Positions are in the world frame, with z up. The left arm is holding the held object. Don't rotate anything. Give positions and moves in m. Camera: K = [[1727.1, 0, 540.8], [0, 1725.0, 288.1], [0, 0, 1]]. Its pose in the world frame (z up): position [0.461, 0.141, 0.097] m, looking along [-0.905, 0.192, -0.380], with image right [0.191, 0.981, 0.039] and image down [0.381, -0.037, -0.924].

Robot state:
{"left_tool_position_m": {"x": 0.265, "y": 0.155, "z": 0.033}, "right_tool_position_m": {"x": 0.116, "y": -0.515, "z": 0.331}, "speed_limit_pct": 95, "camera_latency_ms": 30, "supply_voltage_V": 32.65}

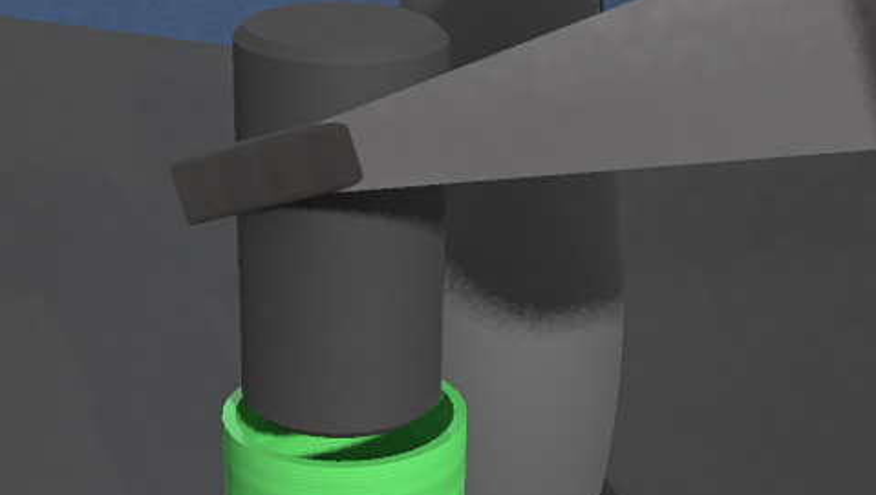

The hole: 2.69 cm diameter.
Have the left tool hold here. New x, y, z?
{"x": 0.265, "y": 0.155, "z": 0.033}
